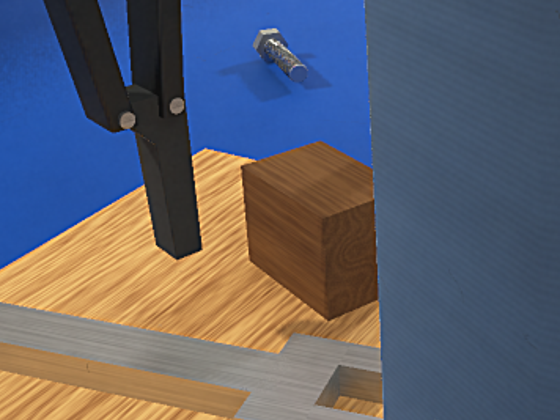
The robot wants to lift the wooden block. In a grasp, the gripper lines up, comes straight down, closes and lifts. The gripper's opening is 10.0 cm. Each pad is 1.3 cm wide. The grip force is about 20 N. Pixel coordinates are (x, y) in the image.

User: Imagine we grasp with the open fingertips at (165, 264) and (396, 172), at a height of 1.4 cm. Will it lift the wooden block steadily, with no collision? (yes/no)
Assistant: yes
